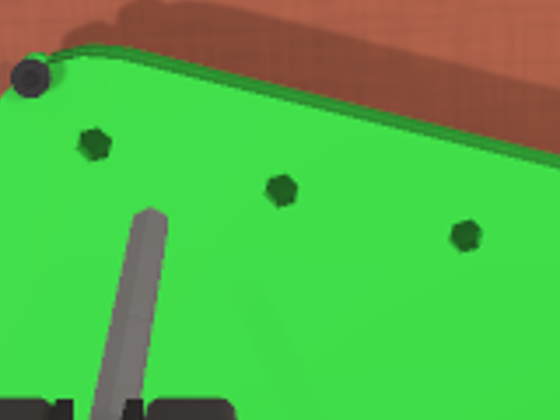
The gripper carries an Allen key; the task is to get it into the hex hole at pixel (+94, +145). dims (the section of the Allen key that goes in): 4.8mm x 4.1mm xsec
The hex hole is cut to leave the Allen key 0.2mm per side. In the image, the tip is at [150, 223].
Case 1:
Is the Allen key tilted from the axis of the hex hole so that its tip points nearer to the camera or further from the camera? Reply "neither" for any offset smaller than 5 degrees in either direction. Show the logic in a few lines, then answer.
If it were straight, the Allen key would be seen about 19° from end-on
It's seen about 26° from end-on
Its rear end leans 26 - 19 = 7° further from the camera, so its tip points nearer to the camera
So: nearer
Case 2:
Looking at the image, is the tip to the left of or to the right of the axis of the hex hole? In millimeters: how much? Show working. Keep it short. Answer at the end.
Tip at [150, 223], hex hole at [94, 145]
Gap along the axis ≈ 29.7 mm
Pushed straight in, it lands at [166, 157]
Its miss has a component of 71.8 px to the right
Scale that way ≈ 7.09 px/mm
Offset = 71.8 / 7.09 = 10.1 mm
So: right, 10.1 mm
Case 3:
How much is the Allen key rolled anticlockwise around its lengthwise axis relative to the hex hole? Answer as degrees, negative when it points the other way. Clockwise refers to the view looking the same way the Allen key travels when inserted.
14
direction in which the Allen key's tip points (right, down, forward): [0.02, -0.39, 0.92]
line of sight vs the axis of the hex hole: 17 degrees
